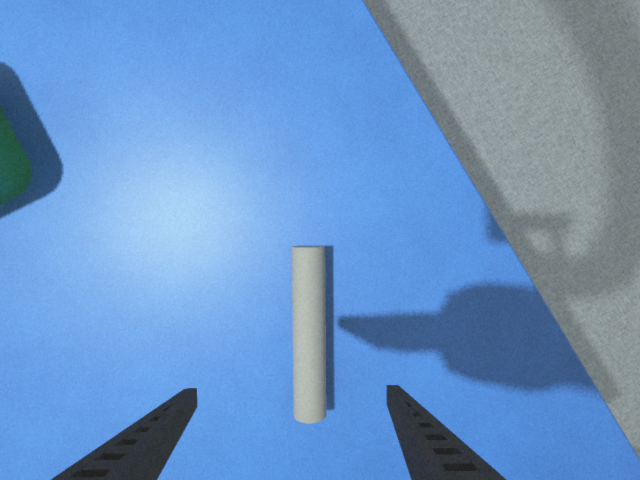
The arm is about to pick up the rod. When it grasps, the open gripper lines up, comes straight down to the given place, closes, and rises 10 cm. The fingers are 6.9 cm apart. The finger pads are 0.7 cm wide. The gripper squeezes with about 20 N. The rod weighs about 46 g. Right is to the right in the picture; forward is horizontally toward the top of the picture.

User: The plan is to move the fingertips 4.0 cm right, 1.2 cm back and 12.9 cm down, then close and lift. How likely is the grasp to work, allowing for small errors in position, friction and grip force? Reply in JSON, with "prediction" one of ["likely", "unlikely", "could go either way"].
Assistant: {"prediction": "unlikely"}

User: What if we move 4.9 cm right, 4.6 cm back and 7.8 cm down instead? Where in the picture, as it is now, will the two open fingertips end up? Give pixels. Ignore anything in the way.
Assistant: [326, 411] and [445, 409]

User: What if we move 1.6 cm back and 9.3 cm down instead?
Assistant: [246, 351] and [358, 349]
